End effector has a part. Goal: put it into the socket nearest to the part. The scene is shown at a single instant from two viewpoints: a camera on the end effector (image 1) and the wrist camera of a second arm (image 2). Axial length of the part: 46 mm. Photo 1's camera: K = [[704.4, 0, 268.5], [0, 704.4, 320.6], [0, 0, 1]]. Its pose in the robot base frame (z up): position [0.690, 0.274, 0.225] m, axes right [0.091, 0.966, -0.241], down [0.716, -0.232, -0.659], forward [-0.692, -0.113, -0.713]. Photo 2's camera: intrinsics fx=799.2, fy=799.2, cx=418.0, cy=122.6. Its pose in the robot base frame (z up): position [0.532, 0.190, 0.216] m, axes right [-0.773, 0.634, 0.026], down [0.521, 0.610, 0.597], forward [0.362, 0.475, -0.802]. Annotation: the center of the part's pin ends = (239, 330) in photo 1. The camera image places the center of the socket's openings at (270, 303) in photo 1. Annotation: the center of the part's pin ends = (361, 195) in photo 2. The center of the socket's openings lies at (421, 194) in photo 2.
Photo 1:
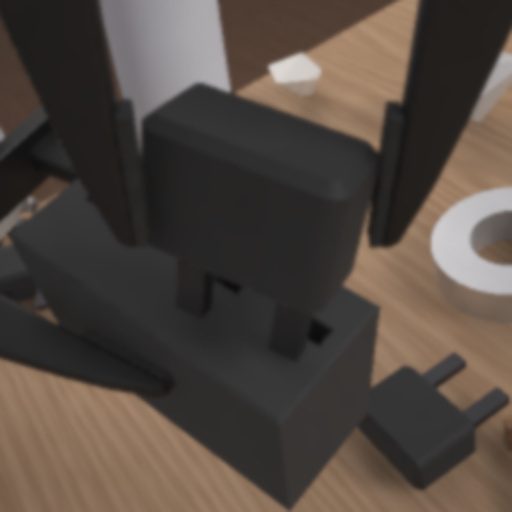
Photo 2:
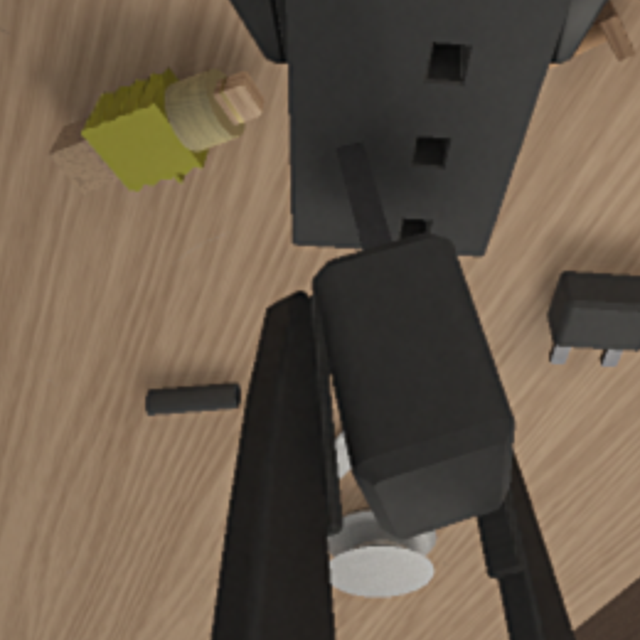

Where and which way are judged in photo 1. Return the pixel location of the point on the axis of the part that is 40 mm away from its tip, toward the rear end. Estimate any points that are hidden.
(258, 160)
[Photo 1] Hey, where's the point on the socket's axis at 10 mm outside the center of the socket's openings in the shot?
(267, 275)
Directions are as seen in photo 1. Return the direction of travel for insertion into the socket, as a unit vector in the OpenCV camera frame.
[0.06, 0.55, 0.83]
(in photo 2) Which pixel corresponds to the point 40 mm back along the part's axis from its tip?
(432, 449)
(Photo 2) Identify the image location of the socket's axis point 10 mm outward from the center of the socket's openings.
(421, 249)
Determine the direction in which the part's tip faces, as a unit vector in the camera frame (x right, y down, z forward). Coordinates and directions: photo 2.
[-0.27, -0.76, 0.59]
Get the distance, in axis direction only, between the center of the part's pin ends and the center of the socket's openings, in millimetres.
1 mm
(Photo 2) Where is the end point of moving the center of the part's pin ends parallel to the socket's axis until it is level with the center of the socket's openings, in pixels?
(361, 189)
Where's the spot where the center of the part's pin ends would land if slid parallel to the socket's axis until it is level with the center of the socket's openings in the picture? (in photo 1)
(239, 333)
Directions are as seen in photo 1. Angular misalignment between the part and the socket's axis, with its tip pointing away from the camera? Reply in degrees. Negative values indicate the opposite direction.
-11
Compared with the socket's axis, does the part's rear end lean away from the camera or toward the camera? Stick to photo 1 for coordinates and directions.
away
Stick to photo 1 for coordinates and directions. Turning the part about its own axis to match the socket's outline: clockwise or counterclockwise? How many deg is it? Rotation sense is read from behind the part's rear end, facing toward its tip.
clockwise, 11 degrees
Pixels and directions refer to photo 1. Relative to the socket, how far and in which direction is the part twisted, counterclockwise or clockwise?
It's twisted 11° counterclockwise.
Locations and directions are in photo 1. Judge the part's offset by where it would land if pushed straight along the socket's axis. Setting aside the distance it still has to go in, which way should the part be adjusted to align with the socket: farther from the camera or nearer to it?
Farther
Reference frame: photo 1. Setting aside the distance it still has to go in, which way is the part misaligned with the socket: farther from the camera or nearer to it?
Nearer
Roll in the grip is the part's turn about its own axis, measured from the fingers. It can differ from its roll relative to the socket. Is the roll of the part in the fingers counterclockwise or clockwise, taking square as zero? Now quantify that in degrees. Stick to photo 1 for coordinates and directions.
clockwise, 28 degrees
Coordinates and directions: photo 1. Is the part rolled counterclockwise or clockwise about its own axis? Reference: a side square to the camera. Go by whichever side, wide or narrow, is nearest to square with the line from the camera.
clockwise
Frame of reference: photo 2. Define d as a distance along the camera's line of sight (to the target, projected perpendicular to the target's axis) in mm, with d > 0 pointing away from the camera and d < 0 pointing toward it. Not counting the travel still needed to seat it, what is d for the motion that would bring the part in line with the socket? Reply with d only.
1
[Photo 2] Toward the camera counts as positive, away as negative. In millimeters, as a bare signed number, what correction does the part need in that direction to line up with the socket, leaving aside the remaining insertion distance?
-1
